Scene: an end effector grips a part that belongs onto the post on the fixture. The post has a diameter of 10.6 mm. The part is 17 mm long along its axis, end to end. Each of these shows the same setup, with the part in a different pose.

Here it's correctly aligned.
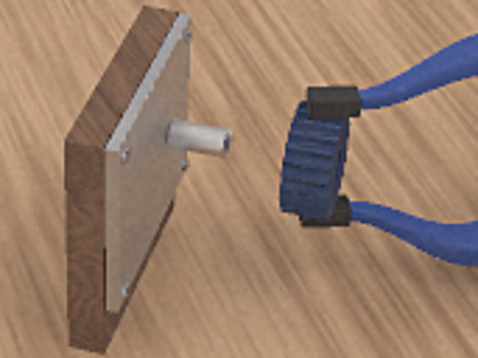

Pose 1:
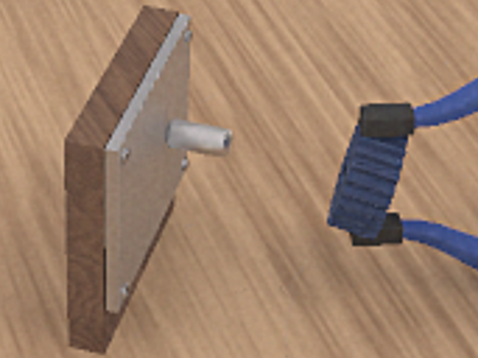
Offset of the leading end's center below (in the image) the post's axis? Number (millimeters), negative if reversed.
1

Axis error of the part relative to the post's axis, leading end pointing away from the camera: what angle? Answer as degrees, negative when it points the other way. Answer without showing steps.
-11.9

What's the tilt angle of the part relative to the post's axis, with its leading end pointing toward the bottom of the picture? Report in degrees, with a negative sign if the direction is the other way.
-7.3

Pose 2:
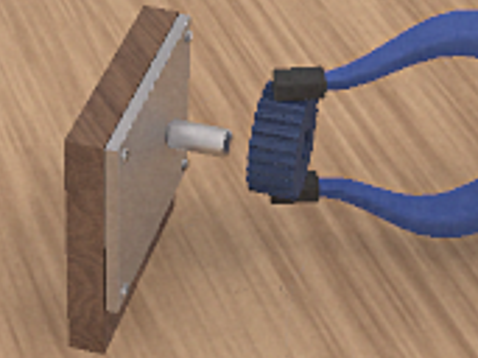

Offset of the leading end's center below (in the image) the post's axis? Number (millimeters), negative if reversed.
-5

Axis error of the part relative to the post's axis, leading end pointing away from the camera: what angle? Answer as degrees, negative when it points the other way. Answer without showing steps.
0.0

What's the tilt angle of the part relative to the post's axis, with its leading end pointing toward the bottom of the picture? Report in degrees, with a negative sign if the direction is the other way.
0.0

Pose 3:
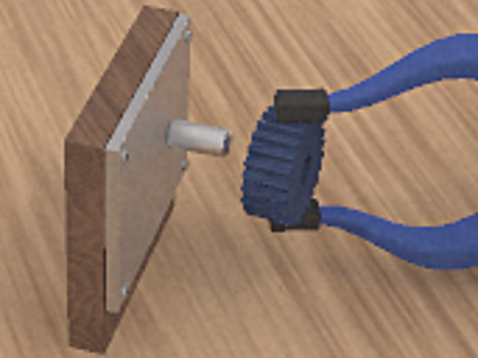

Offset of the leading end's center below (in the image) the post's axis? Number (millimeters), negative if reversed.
3

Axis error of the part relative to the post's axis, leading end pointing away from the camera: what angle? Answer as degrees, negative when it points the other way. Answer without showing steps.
7.1

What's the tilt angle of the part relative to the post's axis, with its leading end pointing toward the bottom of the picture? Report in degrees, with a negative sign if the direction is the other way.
-2.9

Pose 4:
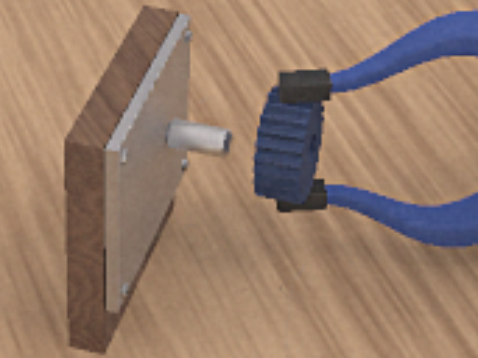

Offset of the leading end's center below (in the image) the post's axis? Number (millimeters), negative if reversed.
-4

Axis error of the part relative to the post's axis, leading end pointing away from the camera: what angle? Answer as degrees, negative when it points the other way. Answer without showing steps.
1.1

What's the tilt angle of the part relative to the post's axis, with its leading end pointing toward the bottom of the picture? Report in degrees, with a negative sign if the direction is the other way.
1.3

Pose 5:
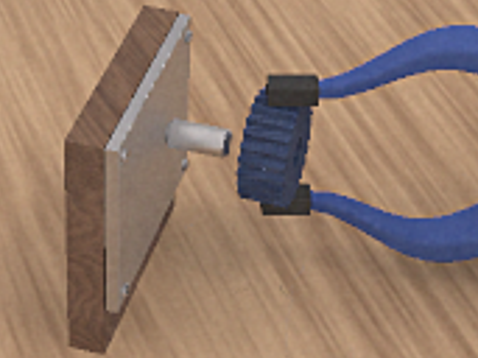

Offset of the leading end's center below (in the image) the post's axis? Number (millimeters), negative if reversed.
-2

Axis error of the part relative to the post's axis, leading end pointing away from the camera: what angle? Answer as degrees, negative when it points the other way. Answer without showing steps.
1.7

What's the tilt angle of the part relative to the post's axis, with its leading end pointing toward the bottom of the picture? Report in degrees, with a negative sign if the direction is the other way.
-1.4

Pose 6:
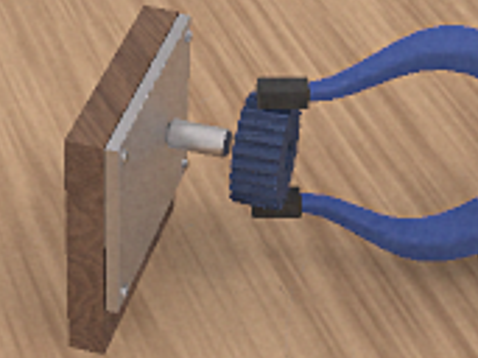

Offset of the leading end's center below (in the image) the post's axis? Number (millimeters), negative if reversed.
0

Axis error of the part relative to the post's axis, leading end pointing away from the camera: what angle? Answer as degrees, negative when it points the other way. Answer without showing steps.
-0.1

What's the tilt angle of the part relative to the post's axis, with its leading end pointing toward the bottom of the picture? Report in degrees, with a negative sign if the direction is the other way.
0.5

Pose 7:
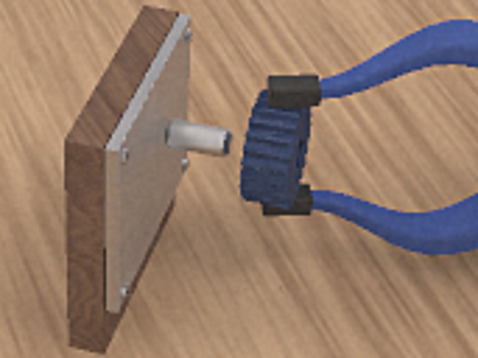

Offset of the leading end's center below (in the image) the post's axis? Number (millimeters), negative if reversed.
-1

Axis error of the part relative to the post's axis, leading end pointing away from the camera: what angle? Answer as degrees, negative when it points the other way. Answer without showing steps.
0.2

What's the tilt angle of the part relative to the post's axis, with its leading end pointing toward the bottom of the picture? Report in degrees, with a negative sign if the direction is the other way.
0.2
